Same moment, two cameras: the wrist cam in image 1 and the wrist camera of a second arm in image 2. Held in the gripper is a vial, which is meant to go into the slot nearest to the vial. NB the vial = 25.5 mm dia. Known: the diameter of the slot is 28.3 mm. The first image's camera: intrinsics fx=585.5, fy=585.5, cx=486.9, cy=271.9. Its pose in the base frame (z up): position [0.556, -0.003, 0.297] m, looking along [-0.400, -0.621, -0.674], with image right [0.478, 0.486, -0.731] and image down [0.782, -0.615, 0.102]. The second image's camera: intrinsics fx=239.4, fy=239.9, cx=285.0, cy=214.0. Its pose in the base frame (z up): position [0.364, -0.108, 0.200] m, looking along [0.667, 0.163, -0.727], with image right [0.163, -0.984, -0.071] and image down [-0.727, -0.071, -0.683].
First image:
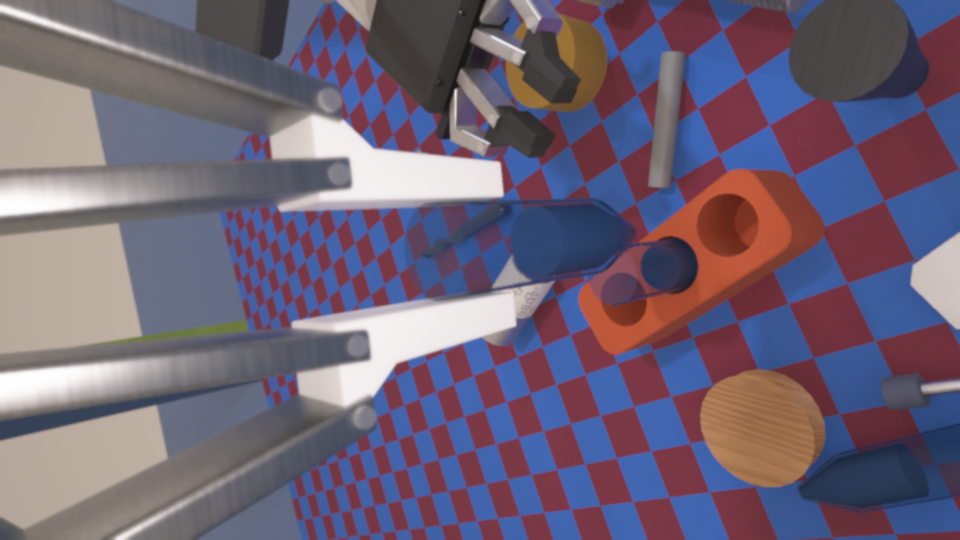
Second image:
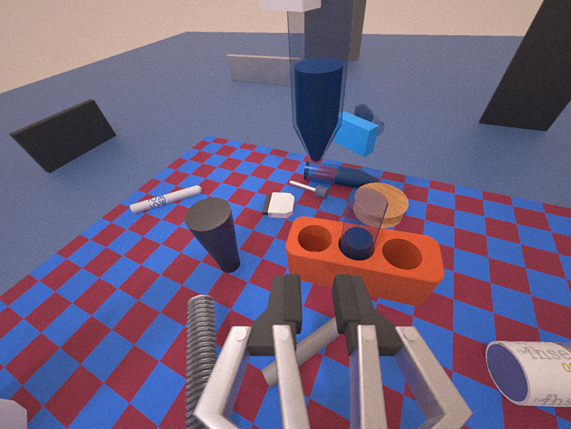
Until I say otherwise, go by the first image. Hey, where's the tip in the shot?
(628, 232)
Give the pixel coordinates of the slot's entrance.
(726, 225)
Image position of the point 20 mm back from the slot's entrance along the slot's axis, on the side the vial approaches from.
(704, 227)
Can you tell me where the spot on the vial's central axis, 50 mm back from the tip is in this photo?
(534, 242)
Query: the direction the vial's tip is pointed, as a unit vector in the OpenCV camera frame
[0.73, -0.10, 0.67]
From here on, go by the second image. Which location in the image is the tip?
(315, 159)
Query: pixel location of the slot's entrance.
(314, 237)
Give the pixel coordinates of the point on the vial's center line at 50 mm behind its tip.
(318, 63)
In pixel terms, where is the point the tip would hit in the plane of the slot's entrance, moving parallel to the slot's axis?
(313, 238)
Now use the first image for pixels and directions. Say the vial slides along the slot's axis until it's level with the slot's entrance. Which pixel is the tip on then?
(726, 222)
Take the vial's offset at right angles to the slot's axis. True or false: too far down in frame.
False
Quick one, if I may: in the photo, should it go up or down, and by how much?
Down, 1.1 mm
